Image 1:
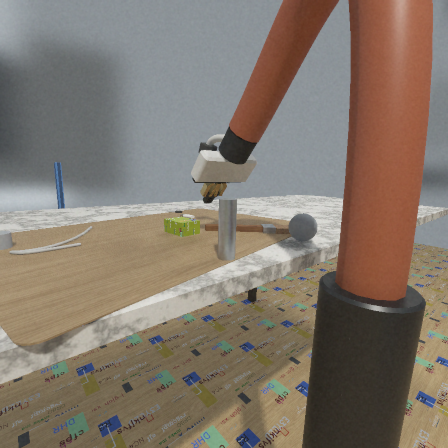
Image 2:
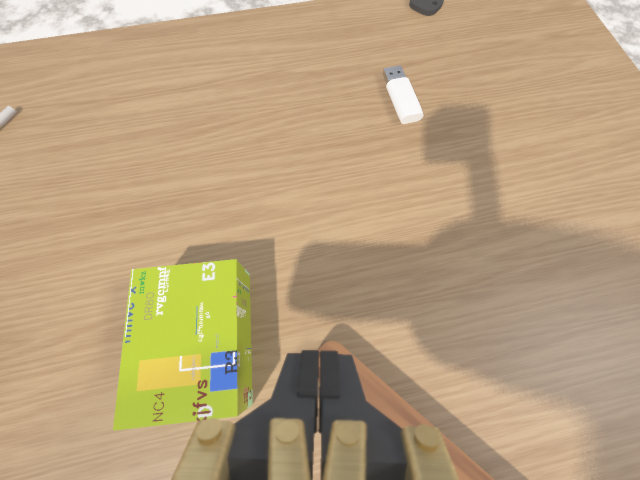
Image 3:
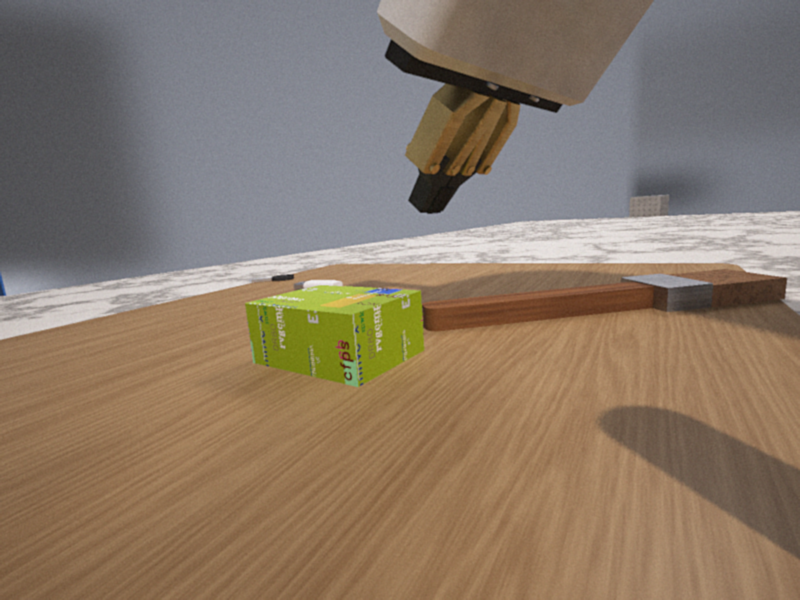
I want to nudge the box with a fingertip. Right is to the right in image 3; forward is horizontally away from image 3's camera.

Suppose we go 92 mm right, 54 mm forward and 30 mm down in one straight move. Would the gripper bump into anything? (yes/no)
no
